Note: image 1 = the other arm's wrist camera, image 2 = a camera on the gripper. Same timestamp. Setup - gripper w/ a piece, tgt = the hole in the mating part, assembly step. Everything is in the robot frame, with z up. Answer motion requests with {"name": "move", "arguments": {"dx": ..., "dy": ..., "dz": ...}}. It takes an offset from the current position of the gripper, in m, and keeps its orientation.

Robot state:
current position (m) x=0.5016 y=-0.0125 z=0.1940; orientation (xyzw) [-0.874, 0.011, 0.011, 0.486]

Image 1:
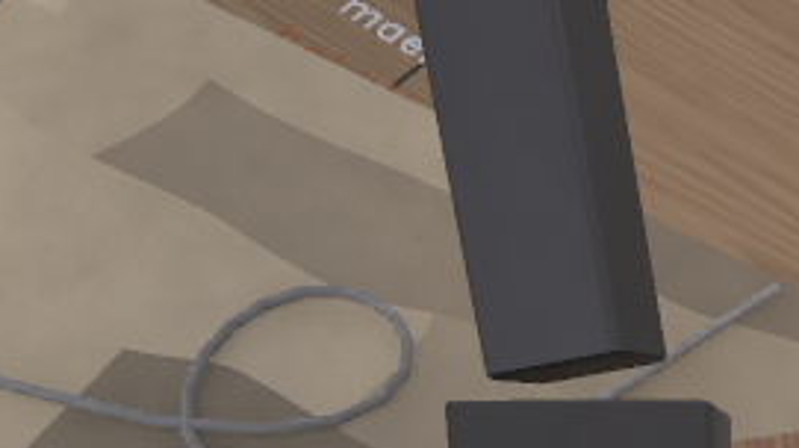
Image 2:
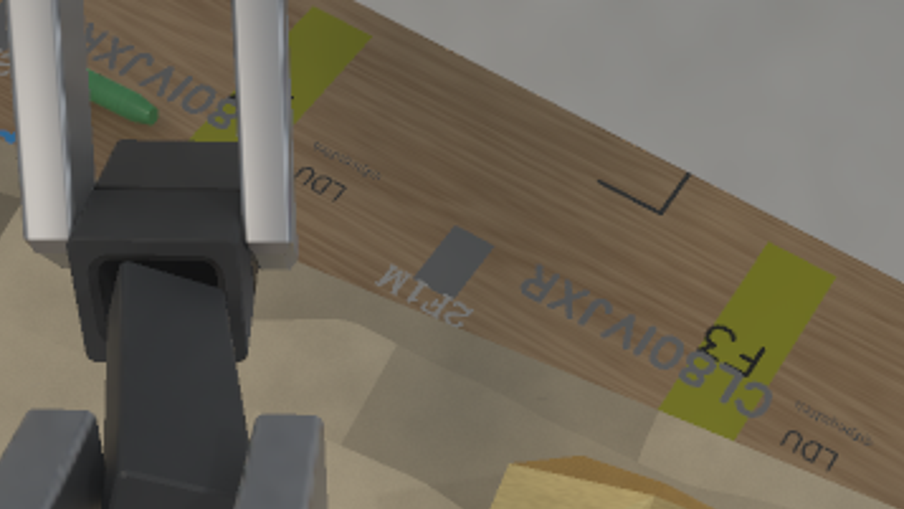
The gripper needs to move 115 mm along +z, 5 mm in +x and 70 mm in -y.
{"name": "move", "arguments": {"dx": 0.0050, "dy": -0.0700, "dz": 0.1150}}
